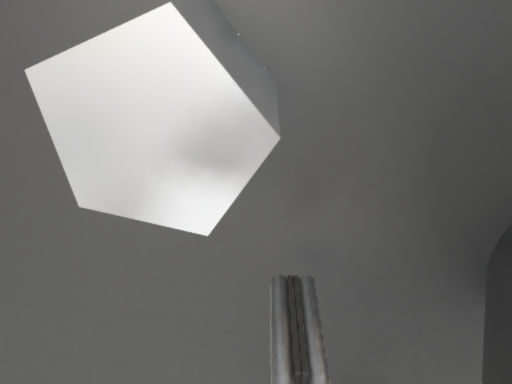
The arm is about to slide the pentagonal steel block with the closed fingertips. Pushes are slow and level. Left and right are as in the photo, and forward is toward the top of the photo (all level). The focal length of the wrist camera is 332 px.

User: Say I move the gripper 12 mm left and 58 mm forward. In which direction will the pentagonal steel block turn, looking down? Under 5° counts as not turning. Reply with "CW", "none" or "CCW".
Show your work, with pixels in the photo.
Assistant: The push goes from (291, 289) to (252, 114).
In the photo, it goes mostly up.
The center of mass is at (178, 108). Projected to the push's height, it's at (173, 115).
The push's line passes right of the center of mass.
Pushing up, right of the center of mass, turns it counterclockwise.
Answer: CCW
